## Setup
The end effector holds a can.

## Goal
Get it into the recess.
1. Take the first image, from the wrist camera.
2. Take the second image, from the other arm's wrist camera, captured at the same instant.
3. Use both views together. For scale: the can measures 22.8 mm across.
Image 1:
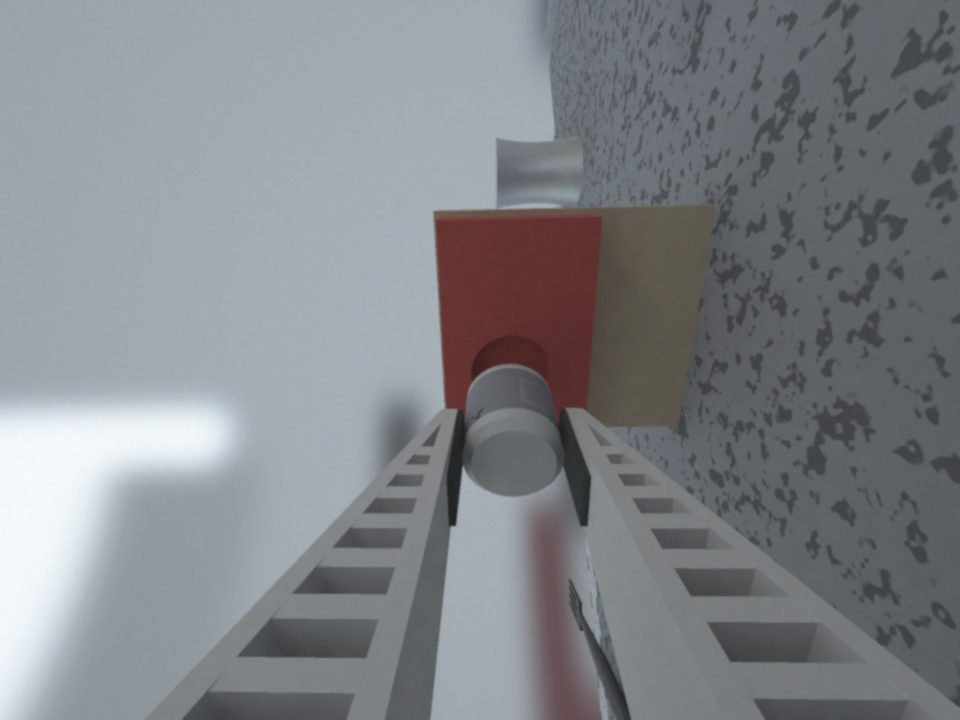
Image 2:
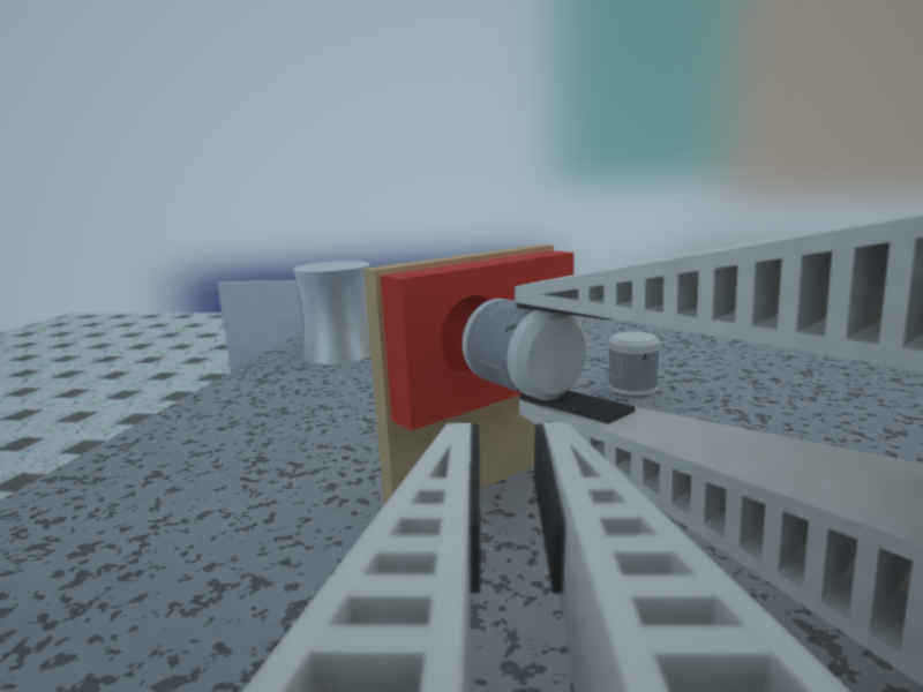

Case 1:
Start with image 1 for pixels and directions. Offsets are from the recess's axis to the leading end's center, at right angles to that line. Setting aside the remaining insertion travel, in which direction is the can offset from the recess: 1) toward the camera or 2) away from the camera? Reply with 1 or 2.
2

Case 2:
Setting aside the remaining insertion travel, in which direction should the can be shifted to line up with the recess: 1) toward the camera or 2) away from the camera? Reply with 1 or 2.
1

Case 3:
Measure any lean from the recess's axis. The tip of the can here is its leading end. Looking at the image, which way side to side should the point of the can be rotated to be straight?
Left

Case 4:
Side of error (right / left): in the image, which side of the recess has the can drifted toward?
Left

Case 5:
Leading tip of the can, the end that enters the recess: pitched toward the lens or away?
Toward the lens

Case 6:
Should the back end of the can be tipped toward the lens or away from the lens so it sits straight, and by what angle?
Toward the lens, 5°

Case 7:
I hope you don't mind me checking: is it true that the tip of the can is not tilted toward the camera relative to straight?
No
